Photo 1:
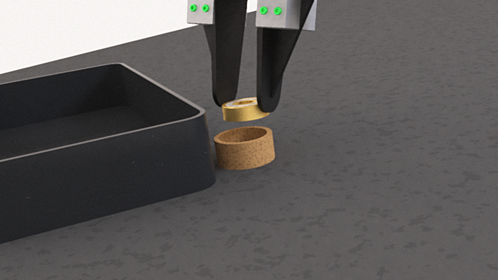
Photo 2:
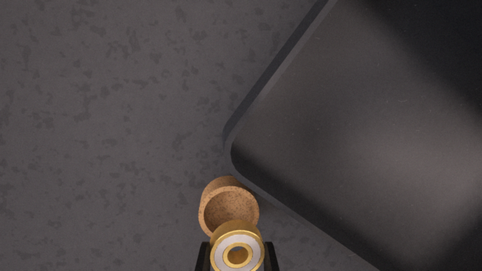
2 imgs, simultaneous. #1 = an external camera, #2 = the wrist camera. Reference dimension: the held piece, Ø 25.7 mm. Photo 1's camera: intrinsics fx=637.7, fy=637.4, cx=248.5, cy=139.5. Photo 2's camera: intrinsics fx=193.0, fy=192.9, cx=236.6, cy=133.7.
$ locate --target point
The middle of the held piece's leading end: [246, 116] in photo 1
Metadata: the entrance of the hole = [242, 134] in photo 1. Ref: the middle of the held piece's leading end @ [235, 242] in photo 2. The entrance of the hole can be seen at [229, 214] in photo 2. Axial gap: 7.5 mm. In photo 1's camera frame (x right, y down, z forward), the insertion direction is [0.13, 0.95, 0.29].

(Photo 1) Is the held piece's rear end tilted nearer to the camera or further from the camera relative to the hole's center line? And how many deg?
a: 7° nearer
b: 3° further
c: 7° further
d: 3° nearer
b

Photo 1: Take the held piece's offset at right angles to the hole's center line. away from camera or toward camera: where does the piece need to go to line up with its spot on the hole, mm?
toward camera, 10.3 mm

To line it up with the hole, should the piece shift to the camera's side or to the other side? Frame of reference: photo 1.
the camera's side

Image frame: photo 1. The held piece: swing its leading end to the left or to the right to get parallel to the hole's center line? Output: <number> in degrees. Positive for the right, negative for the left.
0
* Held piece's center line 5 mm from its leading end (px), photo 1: [245, 107]
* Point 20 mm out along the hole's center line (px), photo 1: [238, 99]
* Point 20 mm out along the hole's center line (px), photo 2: [231, 241]
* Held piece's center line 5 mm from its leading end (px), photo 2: [237, 250]
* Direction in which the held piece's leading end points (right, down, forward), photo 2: [-0.12, -0.20, 0.97]
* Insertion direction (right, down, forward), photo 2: [-0.09, -0.16, 0.98]
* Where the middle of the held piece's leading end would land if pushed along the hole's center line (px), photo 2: [234, 232]
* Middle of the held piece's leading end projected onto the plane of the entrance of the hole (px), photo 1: [248, 128]
